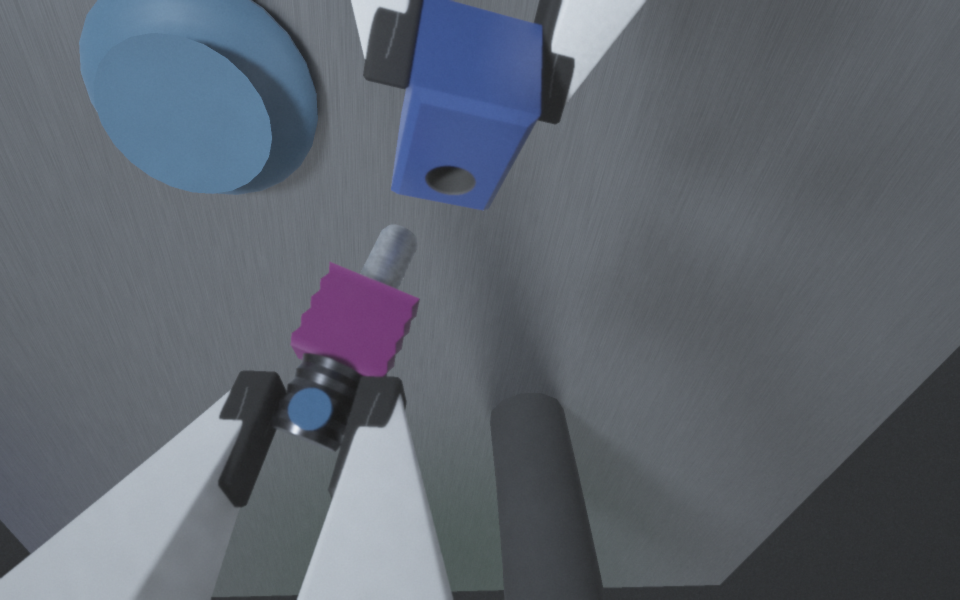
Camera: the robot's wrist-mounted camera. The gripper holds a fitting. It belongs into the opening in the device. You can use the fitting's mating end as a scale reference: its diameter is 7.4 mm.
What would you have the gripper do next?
Tilt the fitting's rear end 17° right, pivoting on its tip. Move the fitting 7.3 mm right and 18.1 mm closer to the camera. Then guide it straight in.
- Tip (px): [402, 234]
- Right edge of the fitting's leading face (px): [416, 240]
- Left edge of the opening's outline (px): [426, 177]
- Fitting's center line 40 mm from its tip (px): [305, 433]
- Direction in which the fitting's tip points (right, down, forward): [0.34, -0.86, 0.37]
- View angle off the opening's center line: 56°
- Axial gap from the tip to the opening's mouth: 1.0 mm
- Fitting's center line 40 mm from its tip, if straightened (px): [375, 449]
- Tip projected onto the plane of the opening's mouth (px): [402, 229]
